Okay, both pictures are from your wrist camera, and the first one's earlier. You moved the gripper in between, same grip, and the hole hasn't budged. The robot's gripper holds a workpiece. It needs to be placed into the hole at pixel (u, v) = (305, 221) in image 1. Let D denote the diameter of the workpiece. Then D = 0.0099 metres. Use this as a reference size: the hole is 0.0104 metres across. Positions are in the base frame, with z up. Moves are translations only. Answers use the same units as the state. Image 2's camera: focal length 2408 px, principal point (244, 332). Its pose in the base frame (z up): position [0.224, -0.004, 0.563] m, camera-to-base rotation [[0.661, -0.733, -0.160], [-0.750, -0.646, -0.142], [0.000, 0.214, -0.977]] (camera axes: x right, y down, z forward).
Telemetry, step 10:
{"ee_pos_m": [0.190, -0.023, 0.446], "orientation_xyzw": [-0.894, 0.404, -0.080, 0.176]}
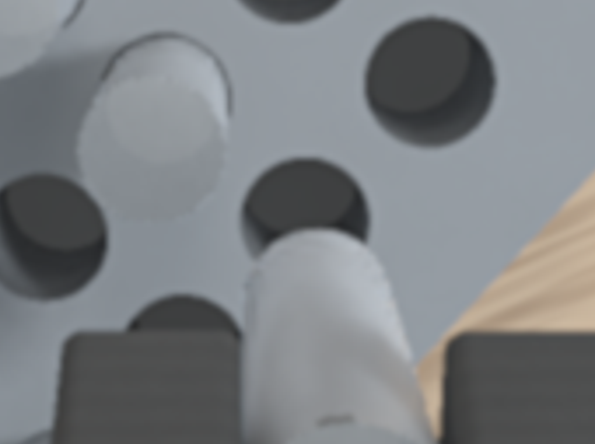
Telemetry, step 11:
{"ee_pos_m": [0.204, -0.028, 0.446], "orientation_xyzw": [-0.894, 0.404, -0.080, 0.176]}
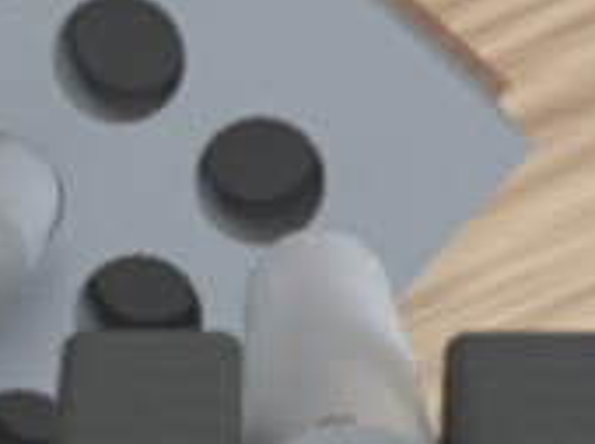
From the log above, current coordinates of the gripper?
[0.204, -0.028, 0.446]
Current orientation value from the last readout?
[-0.894, 0.404, -0.080, 0.176]
